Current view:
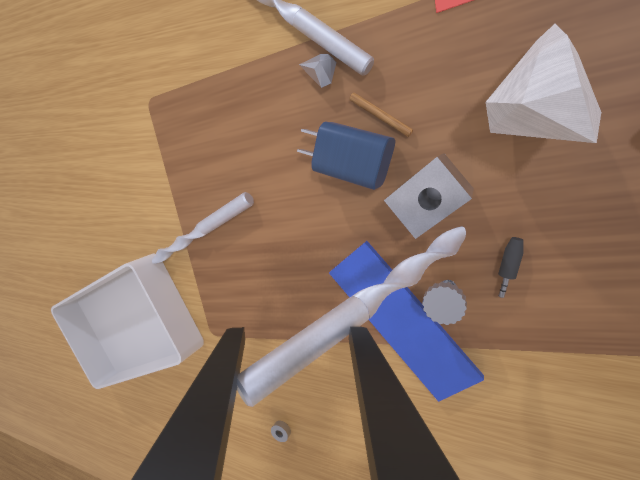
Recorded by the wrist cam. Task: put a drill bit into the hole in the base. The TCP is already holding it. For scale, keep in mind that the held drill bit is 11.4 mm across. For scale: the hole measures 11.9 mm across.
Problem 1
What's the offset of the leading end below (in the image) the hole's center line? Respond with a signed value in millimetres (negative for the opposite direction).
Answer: 15.2
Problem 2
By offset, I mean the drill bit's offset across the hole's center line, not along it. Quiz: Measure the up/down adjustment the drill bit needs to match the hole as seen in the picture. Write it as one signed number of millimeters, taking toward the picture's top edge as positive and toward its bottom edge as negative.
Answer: +15.2 mm
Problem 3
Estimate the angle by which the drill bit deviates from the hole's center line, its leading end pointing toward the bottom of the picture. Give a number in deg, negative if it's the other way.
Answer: -16.1
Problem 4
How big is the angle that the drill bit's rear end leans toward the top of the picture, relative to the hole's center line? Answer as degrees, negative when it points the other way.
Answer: -16.1
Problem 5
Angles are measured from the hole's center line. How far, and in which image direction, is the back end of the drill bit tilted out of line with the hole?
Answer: 28.7° to the left
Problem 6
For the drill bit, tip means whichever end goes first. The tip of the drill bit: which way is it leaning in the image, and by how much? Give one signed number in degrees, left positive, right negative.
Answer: -28.7°
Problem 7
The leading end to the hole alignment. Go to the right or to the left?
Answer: left
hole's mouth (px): (429, 199)
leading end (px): (460, 235)
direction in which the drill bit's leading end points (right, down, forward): [0.77, -0.43, 0.47]
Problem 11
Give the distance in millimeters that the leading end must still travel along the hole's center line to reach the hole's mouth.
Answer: Unclear from nearly end-on: about 5 to 25 mm. A side view would help.
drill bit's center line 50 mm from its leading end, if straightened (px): (452, 270)
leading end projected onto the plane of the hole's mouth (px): (461, 230)
